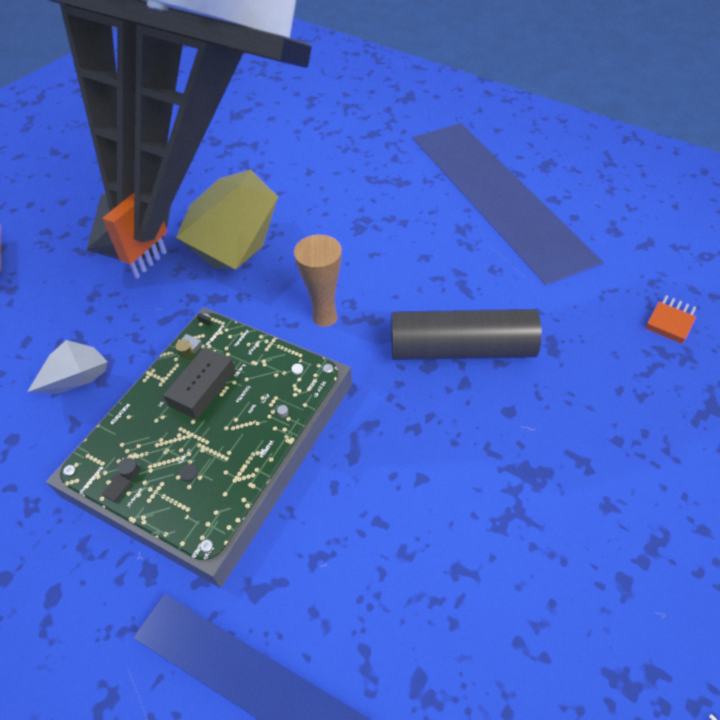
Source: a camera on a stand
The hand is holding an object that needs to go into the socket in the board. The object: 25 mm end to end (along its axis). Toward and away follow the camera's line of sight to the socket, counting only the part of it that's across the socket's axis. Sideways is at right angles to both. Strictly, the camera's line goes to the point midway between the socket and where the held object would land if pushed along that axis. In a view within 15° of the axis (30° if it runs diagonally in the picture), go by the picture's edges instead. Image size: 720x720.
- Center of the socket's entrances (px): [198, 376]
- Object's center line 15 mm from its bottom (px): [138, 229]
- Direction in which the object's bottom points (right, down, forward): [0.02, 0.64, 0.77]
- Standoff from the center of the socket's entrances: 66.3 mm
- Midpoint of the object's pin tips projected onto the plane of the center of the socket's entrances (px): [196, 377]

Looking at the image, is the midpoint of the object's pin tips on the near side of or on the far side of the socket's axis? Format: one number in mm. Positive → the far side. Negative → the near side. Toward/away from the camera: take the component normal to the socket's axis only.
-0.3

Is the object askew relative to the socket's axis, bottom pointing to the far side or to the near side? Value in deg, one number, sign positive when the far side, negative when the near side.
-2.1

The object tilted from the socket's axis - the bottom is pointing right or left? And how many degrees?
1.1° left
